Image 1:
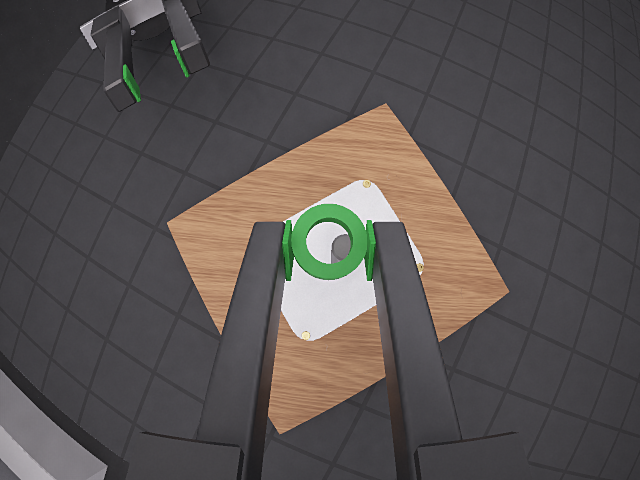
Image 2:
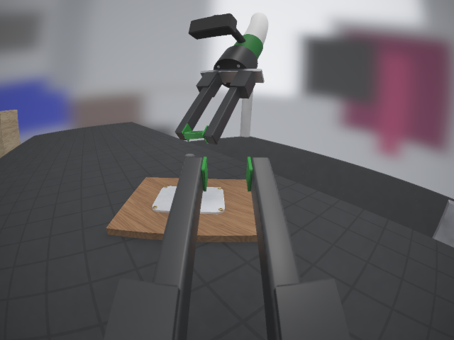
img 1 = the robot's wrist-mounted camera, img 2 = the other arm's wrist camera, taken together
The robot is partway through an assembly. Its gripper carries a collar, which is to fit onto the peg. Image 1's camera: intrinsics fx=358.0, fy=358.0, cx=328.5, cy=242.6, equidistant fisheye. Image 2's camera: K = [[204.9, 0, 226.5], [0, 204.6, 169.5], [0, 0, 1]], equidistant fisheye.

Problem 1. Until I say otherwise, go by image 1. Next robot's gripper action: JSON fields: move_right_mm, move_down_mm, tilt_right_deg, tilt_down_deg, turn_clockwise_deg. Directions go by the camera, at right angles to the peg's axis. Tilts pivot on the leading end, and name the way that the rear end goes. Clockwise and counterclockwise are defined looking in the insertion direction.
{"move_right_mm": 7.6, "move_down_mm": -2.7, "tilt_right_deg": -5, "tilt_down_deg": 0, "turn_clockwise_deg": 0}
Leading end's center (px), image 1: [328, 243]
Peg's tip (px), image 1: [345, 247]
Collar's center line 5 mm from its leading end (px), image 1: [329, 241]
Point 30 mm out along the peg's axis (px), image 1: [348, 232]
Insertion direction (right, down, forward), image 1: [0.00, 0.19, 0.98]
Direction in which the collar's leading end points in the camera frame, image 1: [-0.08, 0.19, 0.98]
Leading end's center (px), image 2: [195, 137]
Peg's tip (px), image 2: [189, 154]
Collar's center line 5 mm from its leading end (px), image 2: [195, 133]
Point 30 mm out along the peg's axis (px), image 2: [189, 131]
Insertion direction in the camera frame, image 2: [-0.04, 0.95, 0.32]
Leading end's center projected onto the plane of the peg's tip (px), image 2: [195, 155]
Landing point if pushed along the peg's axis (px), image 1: [328, 253]
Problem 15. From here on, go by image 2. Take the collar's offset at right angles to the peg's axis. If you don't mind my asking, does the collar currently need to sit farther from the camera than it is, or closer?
farther
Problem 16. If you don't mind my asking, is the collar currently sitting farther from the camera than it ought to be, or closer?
closer
